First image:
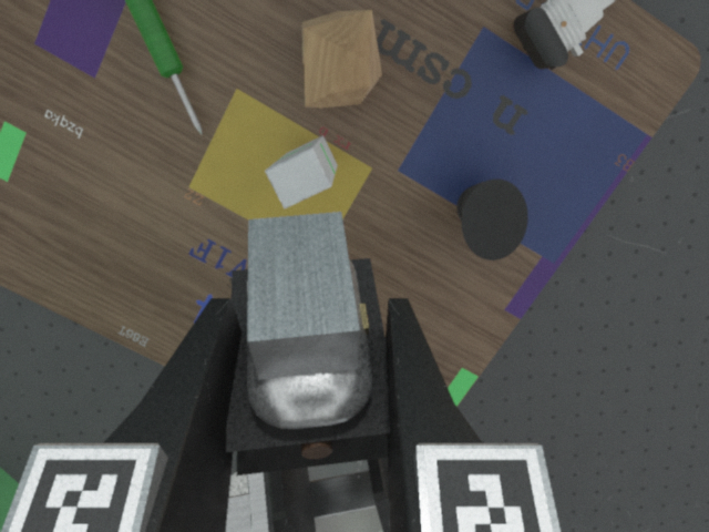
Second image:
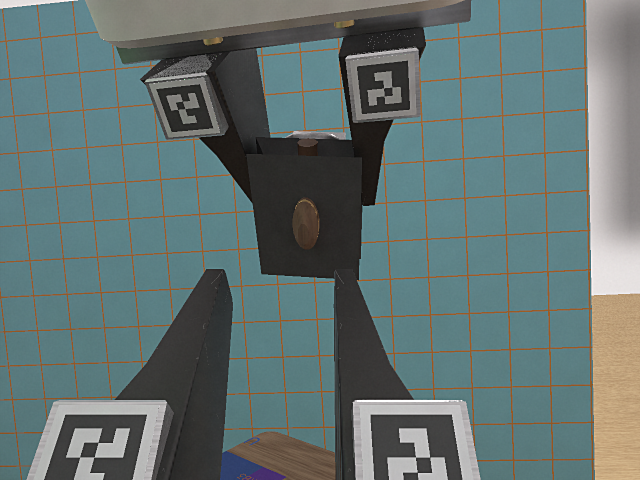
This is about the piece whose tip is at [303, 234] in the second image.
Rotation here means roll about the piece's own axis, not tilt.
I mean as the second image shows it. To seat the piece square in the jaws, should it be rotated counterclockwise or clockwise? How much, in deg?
counterclockwise, 7°

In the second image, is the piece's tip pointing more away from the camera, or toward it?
toward
